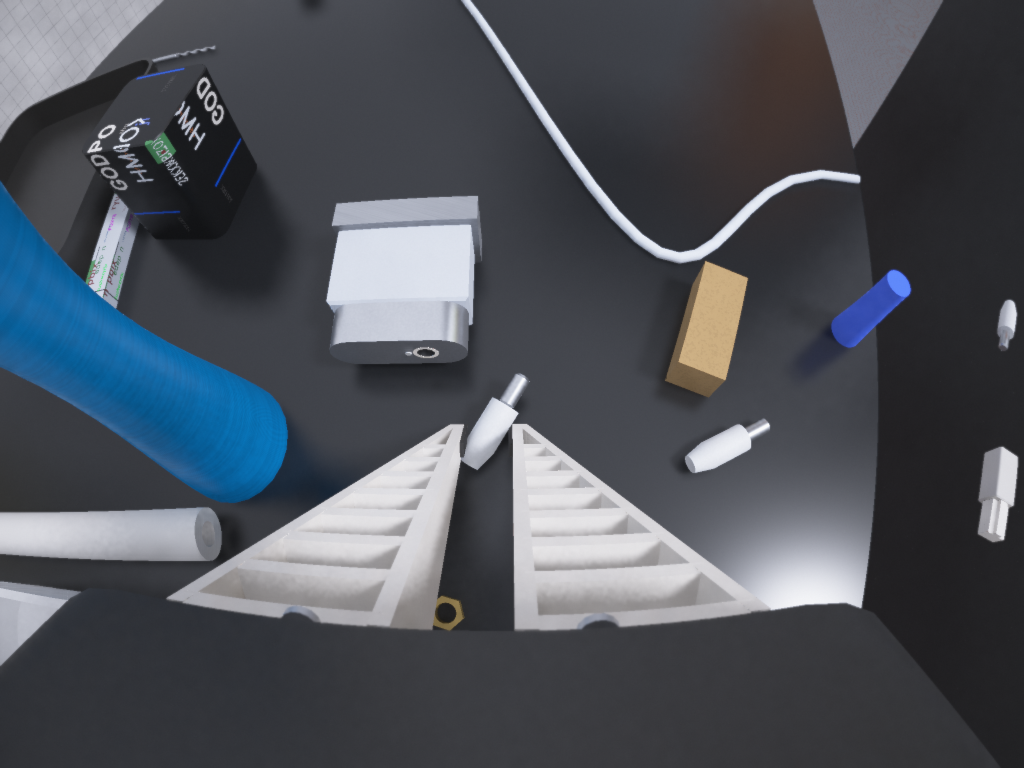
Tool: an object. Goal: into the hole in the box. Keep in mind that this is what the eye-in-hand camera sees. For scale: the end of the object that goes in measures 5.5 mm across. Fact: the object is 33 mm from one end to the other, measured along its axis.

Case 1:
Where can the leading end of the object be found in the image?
x=523, y=376
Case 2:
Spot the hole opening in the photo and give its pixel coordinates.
x=425, y=352
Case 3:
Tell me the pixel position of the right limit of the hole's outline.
x=435, y=352
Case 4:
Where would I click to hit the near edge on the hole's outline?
x=425, y=348
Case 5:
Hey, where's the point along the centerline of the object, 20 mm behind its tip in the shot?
x=490, y=429
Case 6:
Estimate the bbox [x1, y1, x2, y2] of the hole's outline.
[416, 348, 435, 356]
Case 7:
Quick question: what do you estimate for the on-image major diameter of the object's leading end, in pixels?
12 px
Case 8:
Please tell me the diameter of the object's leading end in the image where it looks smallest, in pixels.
1 px
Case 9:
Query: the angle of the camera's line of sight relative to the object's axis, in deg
83°
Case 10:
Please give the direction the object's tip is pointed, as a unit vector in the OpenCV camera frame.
[0.52, -0.85, 0.09]
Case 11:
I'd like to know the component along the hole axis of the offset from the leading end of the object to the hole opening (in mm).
7.2 mm
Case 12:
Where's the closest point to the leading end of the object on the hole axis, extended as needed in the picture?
x=424, y=373
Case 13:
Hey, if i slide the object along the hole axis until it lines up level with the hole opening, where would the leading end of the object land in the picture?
x=523, y=355
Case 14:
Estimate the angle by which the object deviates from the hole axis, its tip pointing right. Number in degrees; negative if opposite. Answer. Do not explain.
+31
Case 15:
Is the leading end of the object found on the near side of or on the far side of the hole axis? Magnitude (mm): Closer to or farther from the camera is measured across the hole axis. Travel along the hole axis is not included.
far side, 0.6 mm
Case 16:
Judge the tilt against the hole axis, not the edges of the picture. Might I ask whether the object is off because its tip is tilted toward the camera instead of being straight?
Yes
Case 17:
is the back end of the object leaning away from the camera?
yes
